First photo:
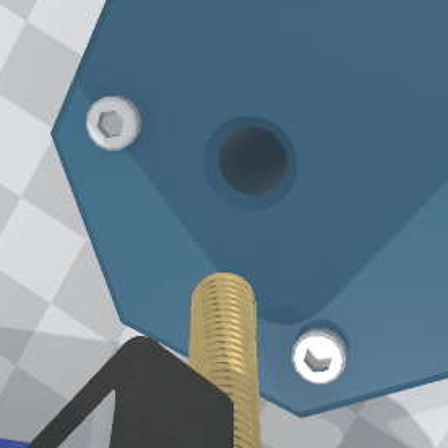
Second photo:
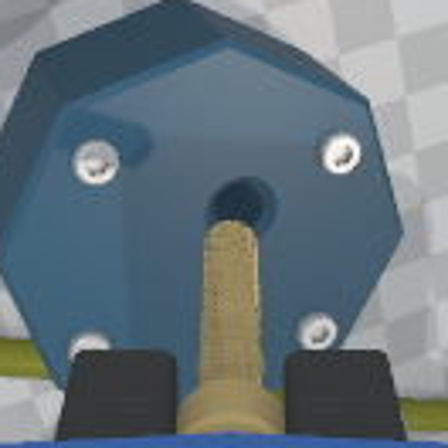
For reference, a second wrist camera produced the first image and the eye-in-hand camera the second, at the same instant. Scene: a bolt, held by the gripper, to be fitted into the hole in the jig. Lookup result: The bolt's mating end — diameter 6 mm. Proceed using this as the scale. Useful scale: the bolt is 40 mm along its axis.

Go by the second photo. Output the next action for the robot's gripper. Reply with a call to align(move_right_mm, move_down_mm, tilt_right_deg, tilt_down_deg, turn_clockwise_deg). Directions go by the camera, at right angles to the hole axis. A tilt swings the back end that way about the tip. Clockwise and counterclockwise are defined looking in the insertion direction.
align(7.6, 5.6, 18, 0, 0)
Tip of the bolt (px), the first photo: (223, 299)
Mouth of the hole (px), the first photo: (250, 163)
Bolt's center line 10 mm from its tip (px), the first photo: (223, 354)
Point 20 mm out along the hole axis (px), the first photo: (201, 202)
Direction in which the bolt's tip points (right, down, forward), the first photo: [0.00, -0.35, 0.94]
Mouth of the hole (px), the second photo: (241, 211)
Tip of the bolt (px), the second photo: (230, 242)
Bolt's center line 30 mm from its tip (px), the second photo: (230, 395)
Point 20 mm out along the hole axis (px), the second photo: (295, 280)
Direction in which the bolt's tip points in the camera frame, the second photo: [0.00, -0.35, 0.94]
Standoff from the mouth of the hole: 19.1 mm
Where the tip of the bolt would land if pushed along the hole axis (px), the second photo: (185, 179)
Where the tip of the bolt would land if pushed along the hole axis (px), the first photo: (266, 250)
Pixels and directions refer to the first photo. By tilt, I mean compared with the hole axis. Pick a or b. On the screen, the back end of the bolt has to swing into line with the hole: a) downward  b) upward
b
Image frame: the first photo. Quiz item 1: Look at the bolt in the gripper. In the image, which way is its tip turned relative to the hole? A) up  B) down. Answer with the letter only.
A
